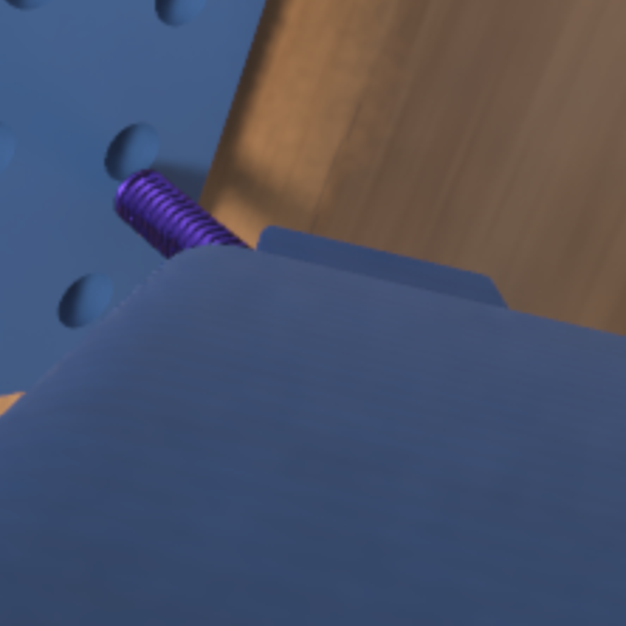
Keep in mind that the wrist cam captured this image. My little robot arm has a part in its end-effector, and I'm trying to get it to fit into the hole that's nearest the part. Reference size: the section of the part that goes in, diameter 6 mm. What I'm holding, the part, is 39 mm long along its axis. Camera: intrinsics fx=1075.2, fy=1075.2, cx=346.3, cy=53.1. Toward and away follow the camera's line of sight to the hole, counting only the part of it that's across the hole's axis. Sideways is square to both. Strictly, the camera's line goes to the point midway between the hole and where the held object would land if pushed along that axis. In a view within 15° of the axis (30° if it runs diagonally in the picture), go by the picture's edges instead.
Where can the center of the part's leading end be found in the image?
(138, 194)
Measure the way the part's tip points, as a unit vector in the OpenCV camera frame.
[-0.66, -0.36, 0.66]
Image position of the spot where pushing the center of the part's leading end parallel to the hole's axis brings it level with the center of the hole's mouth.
(125, 183)
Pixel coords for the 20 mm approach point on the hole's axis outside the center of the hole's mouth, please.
(262, 249)
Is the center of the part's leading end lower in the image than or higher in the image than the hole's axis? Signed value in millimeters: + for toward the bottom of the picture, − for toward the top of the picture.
2.9
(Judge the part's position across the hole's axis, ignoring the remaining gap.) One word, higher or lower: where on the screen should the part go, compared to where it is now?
higher
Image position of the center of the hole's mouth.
(132, 152)
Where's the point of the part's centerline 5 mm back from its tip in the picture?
(165, 217)
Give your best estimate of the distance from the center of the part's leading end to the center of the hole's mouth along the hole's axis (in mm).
2.3 mm
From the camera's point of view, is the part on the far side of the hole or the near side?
The far side
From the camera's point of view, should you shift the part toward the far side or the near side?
The near side
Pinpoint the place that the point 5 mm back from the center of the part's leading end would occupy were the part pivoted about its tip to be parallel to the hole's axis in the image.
(168, 217)
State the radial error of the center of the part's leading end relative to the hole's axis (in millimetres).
3.5 mm
